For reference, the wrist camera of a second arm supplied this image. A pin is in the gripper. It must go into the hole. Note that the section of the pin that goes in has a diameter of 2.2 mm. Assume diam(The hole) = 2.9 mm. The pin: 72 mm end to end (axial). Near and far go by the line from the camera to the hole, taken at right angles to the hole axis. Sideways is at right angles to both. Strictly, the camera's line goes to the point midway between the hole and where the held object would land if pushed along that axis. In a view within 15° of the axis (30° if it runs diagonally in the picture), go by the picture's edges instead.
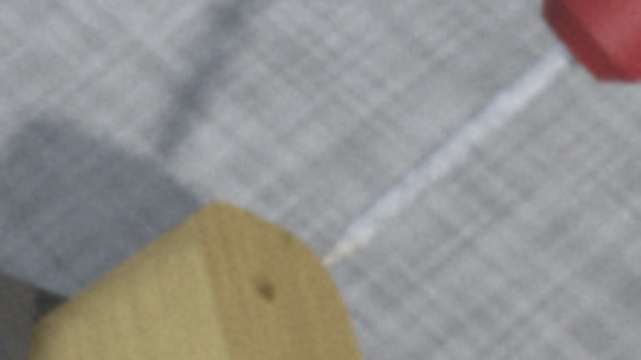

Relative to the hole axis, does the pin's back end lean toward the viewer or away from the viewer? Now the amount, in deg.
Away, 14 degrees

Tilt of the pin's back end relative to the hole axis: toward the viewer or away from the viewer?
Away

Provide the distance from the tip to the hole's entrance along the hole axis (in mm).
3.7 mm

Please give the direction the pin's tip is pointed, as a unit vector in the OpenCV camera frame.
[-0.71, 0.62, 0.33]

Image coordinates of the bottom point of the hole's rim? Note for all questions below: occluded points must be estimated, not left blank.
(273, 300)

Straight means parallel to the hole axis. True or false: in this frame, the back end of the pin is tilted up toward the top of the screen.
True

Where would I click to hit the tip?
(323, 263)

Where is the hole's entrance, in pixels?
(263, 284)

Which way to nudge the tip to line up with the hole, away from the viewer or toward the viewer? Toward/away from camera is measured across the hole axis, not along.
Toward

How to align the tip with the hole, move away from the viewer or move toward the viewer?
Toward

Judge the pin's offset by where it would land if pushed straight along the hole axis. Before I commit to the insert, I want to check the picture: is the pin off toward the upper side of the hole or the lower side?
It's off toward the lower side in the picture.

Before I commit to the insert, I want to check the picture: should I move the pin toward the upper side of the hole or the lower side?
Move it toward the upper side in the picture.

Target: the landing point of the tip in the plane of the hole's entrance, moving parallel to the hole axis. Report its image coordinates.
(285, 288)
